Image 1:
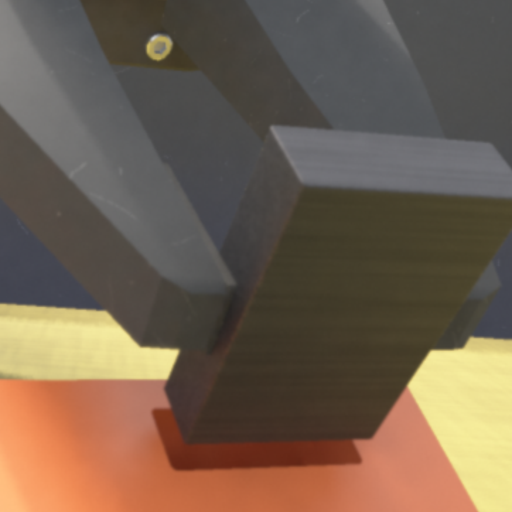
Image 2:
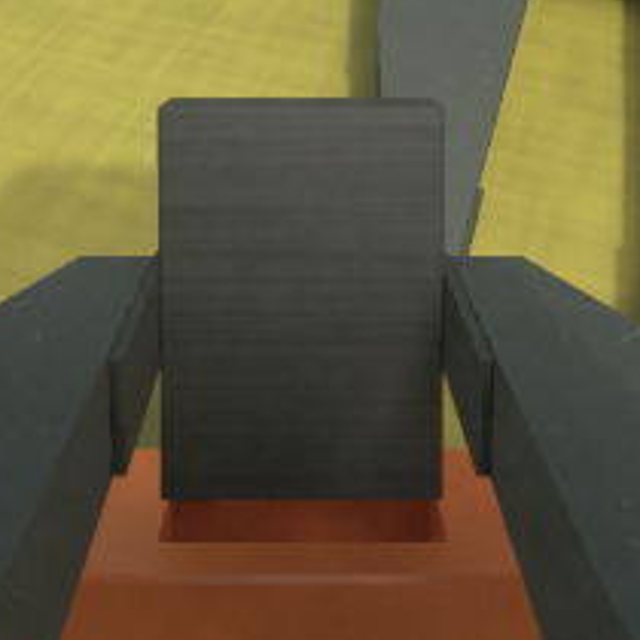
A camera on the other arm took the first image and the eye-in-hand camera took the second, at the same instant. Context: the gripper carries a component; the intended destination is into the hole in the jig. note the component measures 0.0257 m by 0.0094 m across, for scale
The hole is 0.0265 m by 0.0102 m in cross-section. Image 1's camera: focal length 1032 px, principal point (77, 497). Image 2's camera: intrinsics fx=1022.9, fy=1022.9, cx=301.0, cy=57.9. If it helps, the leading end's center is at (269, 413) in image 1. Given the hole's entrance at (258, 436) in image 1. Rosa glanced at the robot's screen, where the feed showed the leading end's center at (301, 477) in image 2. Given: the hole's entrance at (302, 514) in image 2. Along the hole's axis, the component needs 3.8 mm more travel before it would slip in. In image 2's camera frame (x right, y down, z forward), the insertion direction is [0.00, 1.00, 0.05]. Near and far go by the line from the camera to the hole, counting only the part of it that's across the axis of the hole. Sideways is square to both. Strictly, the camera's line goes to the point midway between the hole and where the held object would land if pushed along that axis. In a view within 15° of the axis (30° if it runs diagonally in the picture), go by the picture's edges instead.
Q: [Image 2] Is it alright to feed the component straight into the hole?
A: Yes. It's lined up and straight, so slide it straight in.
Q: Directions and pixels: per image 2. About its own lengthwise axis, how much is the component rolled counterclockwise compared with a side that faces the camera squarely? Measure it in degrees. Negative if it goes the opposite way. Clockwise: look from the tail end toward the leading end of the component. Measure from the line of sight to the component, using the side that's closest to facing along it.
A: 0.0
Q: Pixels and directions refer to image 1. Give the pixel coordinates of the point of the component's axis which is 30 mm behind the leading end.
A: (377, 211)
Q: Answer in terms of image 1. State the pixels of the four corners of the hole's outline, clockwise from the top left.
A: (149, 408), (335, 405), (364, 464), (172, 471)
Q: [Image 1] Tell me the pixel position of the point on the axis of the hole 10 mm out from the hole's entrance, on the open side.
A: (288, 380)
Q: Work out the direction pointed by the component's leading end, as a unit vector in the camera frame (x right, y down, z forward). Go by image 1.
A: [-0.22, 0.62, 0.76]
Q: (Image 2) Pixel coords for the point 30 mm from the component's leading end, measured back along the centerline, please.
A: (301, 163)
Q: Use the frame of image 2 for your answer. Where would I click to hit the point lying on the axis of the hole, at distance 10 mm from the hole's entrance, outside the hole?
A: (302, 412)
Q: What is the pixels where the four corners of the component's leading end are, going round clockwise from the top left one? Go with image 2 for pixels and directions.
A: (172, 455), (430, 455), (443, 501), (159, 501)
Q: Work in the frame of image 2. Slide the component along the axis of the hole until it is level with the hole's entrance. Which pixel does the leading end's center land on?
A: (301, 516)
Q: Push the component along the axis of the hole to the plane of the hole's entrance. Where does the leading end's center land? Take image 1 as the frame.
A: (258, 434)
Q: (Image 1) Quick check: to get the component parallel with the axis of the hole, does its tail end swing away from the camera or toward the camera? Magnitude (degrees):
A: 0.0°
